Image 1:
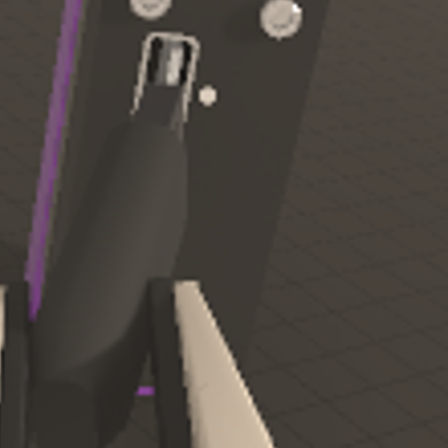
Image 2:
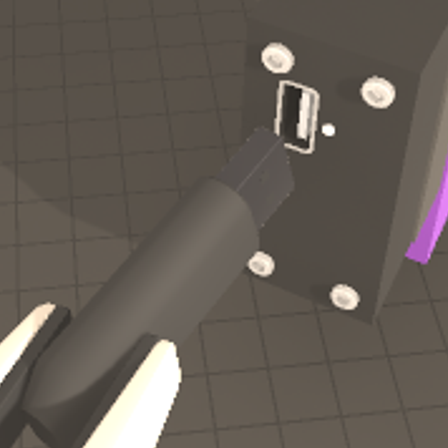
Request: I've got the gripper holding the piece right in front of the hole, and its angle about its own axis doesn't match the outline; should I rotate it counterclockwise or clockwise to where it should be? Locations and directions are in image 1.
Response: Rotate it 10° clockwise.

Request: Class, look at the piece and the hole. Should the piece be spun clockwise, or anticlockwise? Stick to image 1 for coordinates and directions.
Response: clockwise

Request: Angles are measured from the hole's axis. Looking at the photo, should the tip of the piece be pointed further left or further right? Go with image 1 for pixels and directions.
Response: It should be pointed further left.

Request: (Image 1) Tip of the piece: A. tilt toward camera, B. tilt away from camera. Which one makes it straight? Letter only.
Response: B

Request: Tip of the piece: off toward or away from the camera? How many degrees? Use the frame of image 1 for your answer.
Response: Toward, 7°

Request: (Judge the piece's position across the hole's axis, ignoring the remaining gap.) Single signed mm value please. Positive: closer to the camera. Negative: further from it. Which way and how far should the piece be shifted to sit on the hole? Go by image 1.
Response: 2.1

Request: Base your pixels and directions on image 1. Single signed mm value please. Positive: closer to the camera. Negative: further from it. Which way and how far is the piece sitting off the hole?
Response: -2.1

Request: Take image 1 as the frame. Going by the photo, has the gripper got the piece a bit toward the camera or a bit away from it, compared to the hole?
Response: A bit away from the camera, 2.1 mm.
